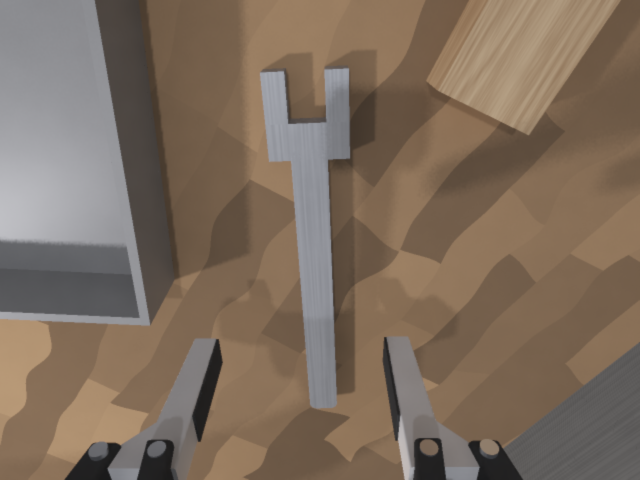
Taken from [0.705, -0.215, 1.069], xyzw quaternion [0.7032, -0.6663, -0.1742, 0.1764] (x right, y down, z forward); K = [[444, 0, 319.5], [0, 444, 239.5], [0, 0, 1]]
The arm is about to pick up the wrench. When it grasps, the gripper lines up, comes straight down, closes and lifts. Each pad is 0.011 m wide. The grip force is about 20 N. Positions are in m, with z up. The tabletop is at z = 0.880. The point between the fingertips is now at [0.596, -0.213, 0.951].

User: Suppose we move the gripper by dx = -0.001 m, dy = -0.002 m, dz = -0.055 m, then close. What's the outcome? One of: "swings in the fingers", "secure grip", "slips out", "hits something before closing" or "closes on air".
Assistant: closes on air

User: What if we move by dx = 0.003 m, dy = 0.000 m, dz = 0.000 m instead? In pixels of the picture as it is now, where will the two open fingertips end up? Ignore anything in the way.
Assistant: [220, 344] and [384, 342]

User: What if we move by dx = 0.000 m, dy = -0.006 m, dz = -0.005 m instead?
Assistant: [239, 341] and [397, 339]

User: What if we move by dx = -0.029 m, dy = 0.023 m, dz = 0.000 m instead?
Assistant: [164, 405] and [313, 404]
